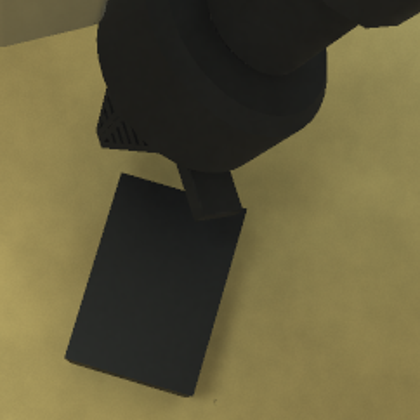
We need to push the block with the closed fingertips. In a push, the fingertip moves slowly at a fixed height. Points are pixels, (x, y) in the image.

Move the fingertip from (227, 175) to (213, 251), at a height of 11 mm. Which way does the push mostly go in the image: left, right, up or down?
down

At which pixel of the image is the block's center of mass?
(154, 290)

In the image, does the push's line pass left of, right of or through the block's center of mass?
Right of it

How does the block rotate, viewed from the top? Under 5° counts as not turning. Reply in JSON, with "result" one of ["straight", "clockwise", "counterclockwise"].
{"result": "clockwise"}
